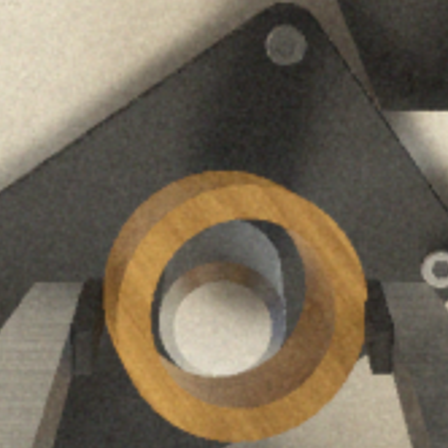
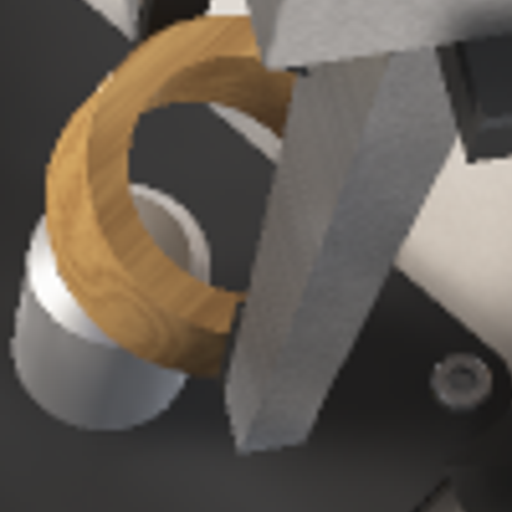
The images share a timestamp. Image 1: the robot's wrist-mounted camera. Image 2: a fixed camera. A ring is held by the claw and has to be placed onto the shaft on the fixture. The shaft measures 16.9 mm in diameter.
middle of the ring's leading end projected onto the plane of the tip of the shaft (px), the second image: x=196, y=240
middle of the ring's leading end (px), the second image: x=201, y=217
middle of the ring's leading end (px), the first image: x=220, y=289
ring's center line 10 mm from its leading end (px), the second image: x=233, y=187
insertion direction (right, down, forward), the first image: [0.00, -0.18, 0.98]
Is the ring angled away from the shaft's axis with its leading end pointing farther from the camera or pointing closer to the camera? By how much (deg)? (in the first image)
8.7° farther
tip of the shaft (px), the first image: x=222, y=328
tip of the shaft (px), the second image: x=121, y=254
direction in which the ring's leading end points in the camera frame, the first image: [-0.20, -0.03, 0.98]
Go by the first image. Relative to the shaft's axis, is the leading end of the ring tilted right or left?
left
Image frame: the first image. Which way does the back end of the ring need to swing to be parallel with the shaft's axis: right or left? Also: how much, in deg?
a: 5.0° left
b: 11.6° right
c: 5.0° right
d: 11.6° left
d
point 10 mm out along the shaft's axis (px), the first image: x=222, y=358
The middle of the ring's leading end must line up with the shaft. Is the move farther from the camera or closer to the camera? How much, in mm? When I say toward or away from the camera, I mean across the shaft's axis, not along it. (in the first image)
7 mm farther
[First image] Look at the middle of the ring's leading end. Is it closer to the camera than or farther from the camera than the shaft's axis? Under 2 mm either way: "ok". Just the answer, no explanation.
closer
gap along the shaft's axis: 5 mm
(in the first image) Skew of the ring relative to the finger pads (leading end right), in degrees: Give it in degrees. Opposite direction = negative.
-11.8
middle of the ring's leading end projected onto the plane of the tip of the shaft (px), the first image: x=221, y=276
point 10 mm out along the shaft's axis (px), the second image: x=132, y=206
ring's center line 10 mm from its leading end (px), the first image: x=237, y=306
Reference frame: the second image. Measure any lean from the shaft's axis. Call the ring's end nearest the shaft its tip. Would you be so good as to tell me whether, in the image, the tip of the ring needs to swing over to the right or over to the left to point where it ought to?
It needs to swing 12.5° over to the right.
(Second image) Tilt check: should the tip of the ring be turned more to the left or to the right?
right
